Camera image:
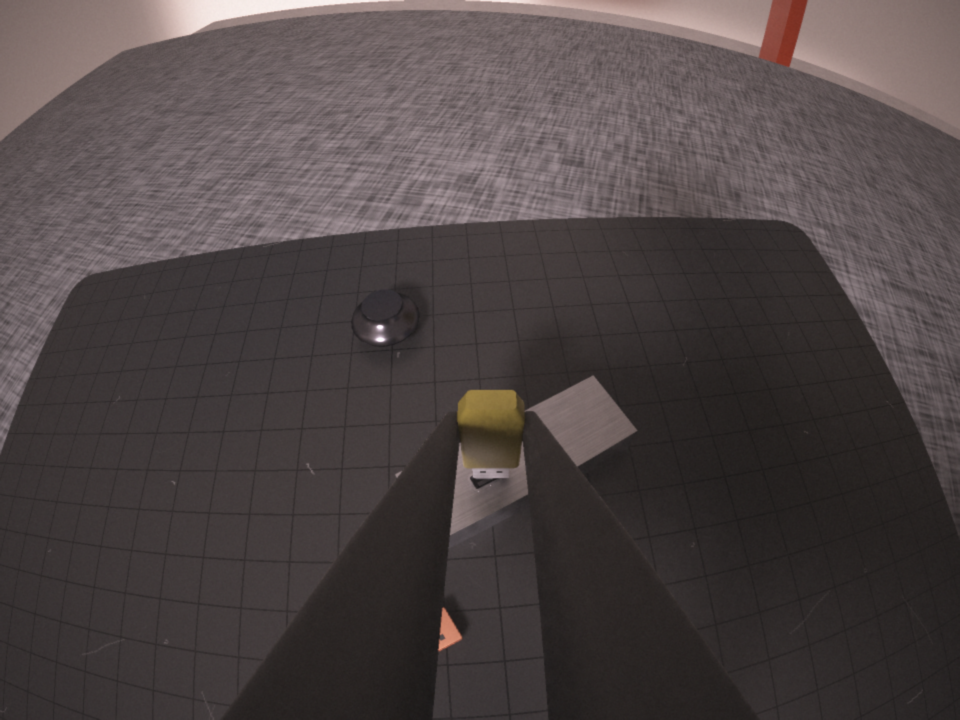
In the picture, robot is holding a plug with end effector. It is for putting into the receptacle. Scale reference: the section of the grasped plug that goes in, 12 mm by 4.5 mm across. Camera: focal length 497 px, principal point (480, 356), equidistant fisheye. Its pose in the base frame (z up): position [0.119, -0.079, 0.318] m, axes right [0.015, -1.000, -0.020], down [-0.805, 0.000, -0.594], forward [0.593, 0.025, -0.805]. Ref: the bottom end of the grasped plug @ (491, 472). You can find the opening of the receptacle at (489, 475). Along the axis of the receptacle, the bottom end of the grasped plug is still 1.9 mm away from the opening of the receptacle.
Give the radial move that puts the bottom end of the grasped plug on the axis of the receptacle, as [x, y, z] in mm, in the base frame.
[-0.2, 0.7, 0.0]
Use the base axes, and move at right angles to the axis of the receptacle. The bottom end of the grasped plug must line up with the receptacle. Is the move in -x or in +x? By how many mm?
0 mm
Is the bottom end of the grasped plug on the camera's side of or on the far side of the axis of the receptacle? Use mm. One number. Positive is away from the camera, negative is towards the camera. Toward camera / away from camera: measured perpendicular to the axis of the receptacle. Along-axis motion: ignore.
0
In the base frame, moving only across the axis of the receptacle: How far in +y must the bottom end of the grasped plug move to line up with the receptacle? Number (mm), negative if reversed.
1
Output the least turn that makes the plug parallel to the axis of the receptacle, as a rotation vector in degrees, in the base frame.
[0, 0, 0]
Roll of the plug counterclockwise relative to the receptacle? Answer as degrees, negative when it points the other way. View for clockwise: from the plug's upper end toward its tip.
-29
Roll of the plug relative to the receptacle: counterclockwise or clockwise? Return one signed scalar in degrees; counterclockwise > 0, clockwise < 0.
-29
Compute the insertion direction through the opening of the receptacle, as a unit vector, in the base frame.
[0.00, 0.00, -1.00]
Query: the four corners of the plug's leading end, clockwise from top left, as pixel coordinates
(473, 466), (508, 466), (509, 478), (473, 478)
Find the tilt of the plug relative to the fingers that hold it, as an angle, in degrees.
56
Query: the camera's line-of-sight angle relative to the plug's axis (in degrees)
23
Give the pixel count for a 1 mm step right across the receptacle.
2.9
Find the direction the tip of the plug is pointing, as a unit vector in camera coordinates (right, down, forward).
[0.02, 0.59, 0.80]
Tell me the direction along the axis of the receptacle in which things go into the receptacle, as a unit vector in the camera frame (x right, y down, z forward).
[0.02, 0.59, 0.80]
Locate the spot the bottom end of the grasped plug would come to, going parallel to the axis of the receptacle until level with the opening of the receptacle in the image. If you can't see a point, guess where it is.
(491, 474)
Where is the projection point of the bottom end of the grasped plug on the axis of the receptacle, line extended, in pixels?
(489, 473)
